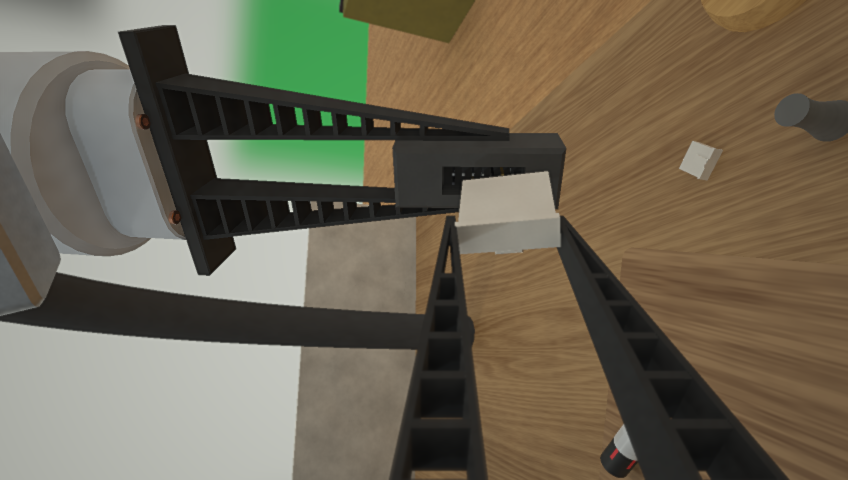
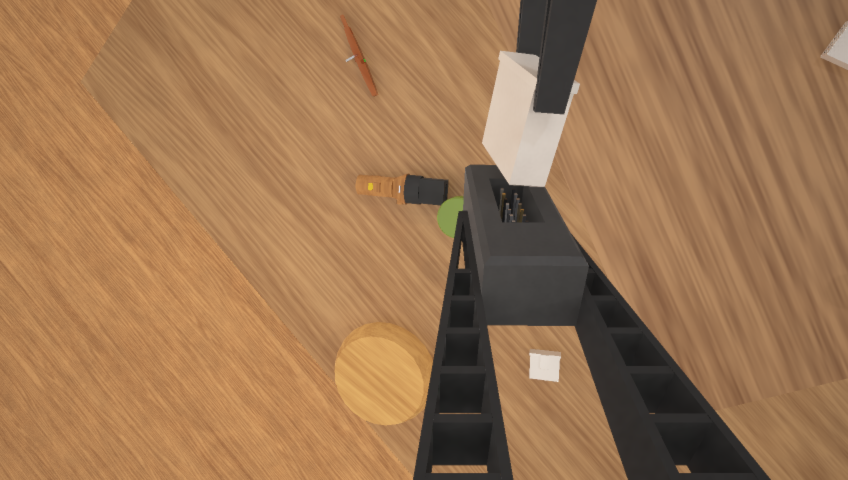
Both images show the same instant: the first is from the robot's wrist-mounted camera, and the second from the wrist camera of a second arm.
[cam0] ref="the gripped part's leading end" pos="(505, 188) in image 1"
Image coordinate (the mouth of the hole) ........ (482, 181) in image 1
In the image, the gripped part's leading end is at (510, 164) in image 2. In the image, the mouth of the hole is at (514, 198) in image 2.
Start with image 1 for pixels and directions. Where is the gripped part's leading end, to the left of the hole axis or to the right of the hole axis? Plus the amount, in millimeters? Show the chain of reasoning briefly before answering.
Leading end at (505, 188), hole at (482, 181)
Gap along the axis ≈ 6.2 mm
Pushed straight in, it lands at (504, 180)
Its miss has a component of 21.5 px right
Scale that way ≈ 3.35 px/mm
Offset = 21.5 / 3.35 = 6.4 mm
Final answer: 6.4 mm right
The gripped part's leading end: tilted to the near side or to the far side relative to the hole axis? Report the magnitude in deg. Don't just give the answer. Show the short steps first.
Leading end at (505, 188)
20 mm back along its center line: (507, 228)
If it were straight, that would be at (512, 219)
The difference has a component of 8.9 px to the far side
At about 3.46 px/mm, that's 8.9 / 3.46 = 2.6 mm
Its rear end leans asin(2.6 / 20) = 7° that way, so its leading end points to the near side
Final answer: 7° to the near side
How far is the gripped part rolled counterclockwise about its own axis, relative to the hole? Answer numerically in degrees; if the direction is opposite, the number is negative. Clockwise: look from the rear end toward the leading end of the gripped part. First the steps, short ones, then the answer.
Across its leading end, its midline runs from (465, 192) to (548, 183)
Matched to the hole, that would run from (464, 186) to (548, 189)
So it's rolled about 9° counterclockwise
Final answer: 9
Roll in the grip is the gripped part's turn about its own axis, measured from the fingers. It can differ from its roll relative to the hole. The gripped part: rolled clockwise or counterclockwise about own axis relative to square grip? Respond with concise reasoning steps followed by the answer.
Across its leading end, its midline runs from (465, 192) to (548, 183)
Square in the fingers, that would run from (464, 185) to (548, 191)
So it's rolled about 11° counterclockwise
Final answer: Counterclockwise
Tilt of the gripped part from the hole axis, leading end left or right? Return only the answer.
Right
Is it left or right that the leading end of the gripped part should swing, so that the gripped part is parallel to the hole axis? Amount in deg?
4° left
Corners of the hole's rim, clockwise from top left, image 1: (442, 166), (525, 167), (522, 195), (442, 194)
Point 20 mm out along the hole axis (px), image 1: (485, 210)
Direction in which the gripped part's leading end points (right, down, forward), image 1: [0.12, -0.61, 0.78]
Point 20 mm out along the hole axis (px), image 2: (523, 114)
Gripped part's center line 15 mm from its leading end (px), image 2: (526, 103)
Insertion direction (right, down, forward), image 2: [0.00, 0.87, 0.50]
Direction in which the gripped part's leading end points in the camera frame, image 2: [-0.14, 0.83, 0.54]
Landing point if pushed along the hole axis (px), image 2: (508, 187)
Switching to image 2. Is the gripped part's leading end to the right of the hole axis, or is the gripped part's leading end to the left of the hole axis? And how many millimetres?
1.7 mm left
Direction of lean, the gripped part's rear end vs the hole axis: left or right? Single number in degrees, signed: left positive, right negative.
-8
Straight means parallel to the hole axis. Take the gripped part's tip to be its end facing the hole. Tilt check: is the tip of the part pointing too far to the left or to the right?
left
